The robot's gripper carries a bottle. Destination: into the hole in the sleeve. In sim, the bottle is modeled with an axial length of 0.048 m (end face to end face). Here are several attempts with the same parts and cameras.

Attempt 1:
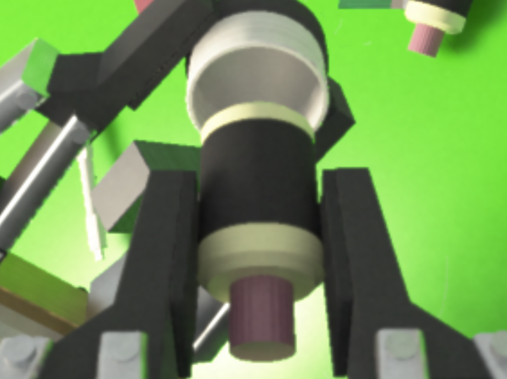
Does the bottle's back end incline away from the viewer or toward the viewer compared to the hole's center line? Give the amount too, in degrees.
Away, 17 degrees
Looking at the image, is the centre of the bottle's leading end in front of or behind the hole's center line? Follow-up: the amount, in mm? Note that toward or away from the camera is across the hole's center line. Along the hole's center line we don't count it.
0 mm
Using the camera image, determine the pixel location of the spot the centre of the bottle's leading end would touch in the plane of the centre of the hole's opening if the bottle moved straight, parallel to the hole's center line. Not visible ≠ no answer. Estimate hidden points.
[256, 102]

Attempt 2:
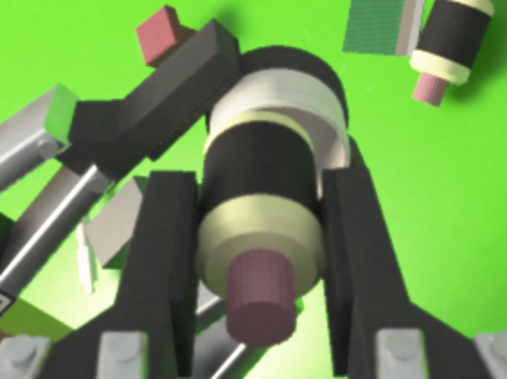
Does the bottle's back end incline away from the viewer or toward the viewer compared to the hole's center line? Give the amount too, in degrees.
0 degrees
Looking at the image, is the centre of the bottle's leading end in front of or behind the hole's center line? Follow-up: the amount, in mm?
In front, 5 mm
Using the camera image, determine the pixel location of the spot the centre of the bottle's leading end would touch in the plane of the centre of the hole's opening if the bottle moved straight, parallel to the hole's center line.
[258, 142]

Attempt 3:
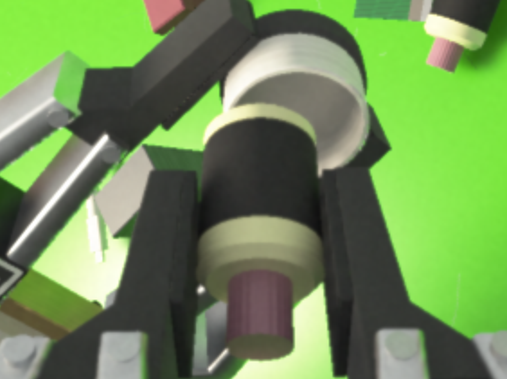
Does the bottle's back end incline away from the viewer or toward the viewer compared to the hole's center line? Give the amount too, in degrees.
Away, 12 degrees
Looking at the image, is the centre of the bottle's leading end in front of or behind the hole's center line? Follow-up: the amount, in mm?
In front, 1 mm
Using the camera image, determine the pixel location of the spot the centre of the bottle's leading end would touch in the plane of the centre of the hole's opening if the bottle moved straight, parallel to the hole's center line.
[259, 125]

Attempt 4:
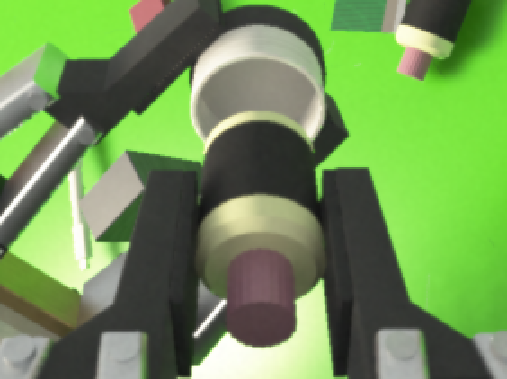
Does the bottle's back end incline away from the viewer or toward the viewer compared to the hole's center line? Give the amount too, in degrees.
0 degrees
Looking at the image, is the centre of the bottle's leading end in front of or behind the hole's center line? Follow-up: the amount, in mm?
0 mm
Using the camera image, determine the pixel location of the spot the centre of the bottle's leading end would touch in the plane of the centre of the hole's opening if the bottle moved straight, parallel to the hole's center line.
[258, 111]

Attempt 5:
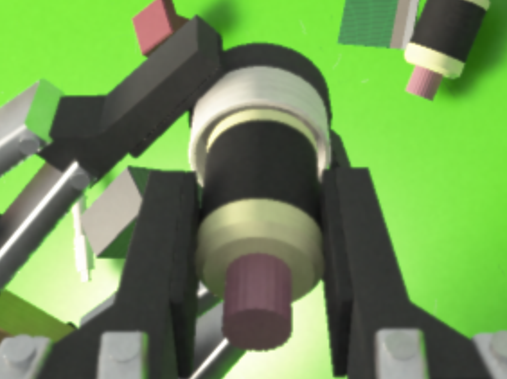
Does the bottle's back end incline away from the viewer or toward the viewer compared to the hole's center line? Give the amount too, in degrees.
Away, 2 degrees
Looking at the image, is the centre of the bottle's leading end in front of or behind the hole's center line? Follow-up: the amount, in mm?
In front, 6 mm
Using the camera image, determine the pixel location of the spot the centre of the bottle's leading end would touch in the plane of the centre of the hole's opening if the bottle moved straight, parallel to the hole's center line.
[262, 139]

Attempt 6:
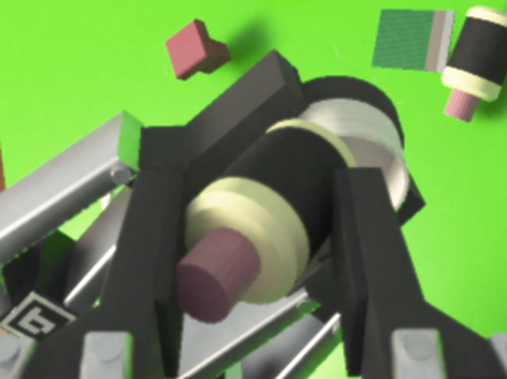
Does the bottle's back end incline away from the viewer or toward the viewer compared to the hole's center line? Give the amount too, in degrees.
Toward, 13 degrees
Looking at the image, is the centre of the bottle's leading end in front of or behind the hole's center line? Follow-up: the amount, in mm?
In front, 14 mm
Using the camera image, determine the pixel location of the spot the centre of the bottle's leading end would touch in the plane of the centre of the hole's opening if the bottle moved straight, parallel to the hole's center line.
[307, 144]

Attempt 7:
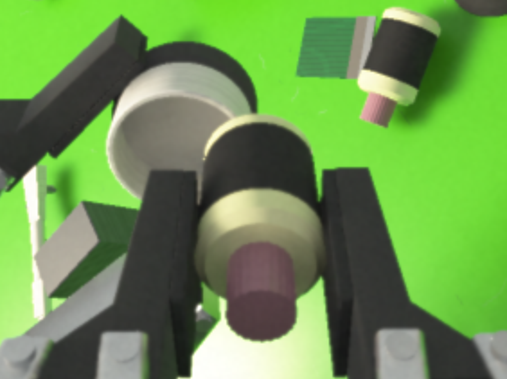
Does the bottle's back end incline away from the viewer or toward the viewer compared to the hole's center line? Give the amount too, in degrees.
0 degrees
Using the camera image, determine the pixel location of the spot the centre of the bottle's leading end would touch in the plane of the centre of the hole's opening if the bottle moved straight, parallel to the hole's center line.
[258, 155]

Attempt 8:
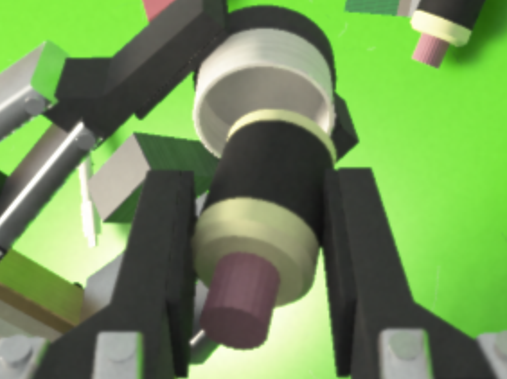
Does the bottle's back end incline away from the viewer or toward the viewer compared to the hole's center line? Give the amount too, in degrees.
0 degrees
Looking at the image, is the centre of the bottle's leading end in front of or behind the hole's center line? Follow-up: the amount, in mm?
Behind, 1 mm
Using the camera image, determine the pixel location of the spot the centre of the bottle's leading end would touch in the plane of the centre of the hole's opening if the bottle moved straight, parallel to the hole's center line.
[282, 123]
